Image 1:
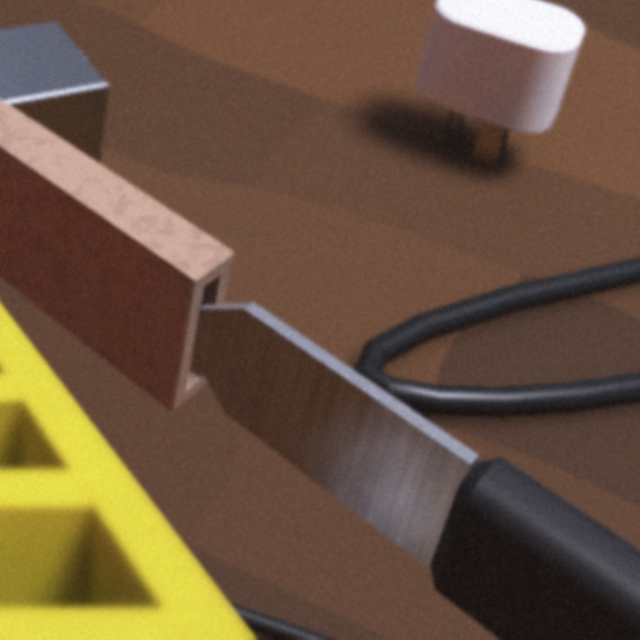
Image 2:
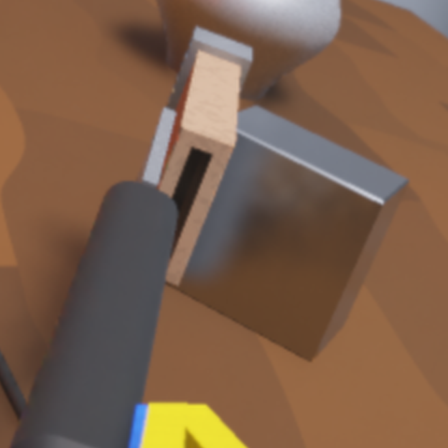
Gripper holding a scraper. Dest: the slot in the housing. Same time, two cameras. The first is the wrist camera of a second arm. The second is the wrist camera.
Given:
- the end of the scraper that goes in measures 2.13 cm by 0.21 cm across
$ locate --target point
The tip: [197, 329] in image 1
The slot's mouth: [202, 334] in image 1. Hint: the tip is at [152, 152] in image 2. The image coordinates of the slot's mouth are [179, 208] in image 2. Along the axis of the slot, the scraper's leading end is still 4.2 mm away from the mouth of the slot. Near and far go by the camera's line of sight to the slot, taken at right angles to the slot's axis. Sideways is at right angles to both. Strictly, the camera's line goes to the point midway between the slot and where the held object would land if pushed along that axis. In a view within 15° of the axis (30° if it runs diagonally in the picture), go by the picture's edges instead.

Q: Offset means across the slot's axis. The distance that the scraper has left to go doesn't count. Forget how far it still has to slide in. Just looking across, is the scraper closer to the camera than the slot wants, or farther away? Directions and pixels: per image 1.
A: closer
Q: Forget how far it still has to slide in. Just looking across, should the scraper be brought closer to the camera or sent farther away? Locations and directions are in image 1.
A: farther away
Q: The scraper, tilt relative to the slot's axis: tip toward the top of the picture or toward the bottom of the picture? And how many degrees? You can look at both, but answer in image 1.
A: 0 degrees
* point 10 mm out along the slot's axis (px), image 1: [251, 368]
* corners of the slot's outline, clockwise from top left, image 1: [204, 286], [220, 274], [201, 379], [185, 391]
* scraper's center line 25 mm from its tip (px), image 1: [333, 427]
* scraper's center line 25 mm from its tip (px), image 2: [137, 202]
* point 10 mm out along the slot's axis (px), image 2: [175, 228]
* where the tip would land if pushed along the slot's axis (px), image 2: [154, 145]
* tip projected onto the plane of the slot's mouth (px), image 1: [177, 314]
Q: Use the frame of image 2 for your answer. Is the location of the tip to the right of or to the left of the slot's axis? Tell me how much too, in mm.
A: 7 mm left
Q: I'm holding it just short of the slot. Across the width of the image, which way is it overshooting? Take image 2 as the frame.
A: To the left.
